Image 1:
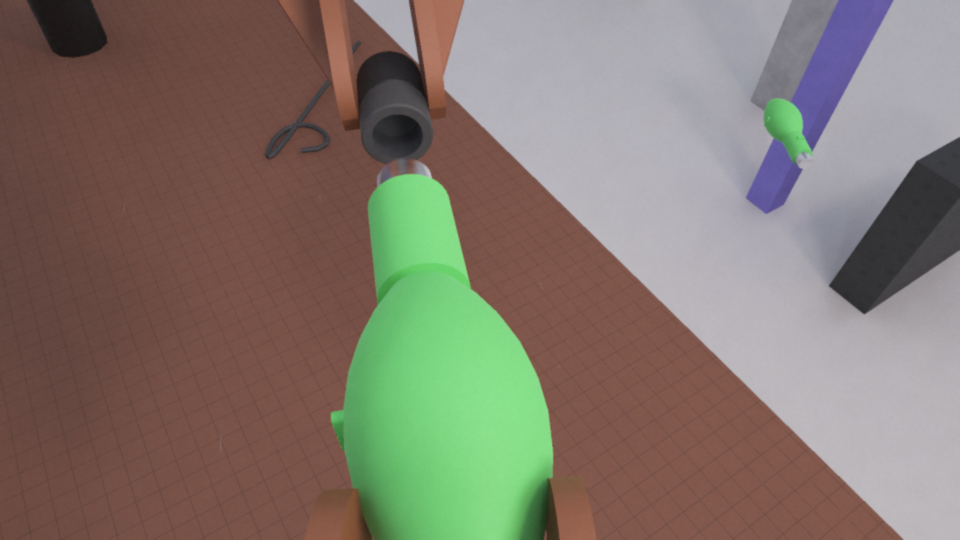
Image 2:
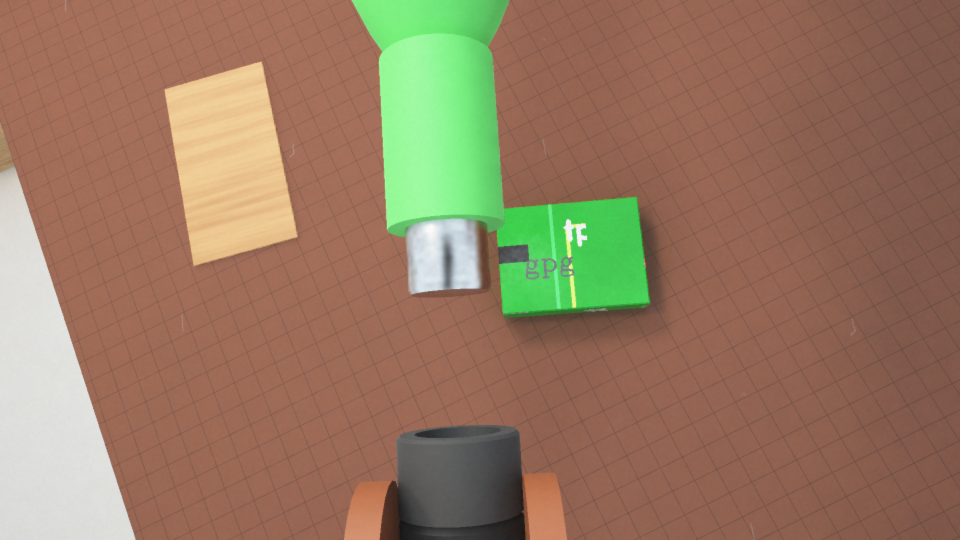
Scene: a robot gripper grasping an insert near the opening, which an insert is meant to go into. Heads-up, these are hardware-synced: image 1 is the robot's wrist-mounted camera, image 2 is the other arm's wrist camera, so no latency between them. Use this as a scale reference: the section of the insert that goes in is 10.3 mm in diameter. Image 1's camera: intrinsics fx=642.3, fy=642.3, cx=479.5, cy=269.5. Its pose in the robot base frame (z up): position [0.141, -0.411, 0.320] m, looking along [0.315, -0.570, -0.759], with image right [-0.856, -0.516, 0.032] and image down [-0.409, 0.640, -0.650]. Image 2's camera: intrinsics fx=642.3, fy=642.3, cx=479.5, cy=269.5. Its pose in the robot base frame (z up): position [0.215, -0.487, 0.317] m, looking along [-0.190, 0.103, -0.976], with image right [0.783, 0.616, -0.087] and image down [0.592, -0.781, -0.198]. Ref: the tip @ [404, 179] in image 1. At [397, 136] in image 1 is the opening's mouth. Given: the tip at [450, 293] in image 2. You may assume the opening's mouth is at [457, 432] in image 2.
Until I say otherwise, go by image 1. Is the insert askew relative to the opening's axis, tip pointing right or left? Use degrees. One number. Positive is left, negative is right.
0.8
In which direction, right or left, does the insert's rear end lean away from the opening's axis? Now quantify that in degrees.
0.8 degrees right
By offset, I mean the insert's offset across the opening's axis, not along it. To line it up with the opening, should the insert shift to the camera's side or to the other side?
the other side
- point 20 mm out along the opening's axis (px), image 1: [406, 196]
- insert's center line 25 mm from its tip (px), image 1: [420, 272]
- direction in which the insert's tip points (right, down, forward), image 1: [-0.19, -0.70, 0.69]
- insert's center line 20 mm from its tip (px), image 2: [440, 138]
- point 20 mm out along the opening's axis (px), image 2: [450, 271]
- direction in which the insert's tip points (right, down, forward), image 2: [0.07, 0.99, -0.13]
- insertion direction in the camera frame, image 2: [0.05, 0.99, -0.13]
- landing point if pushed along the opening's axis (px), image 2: [456, 433]
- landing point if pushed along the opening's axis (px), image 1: [396, 130]
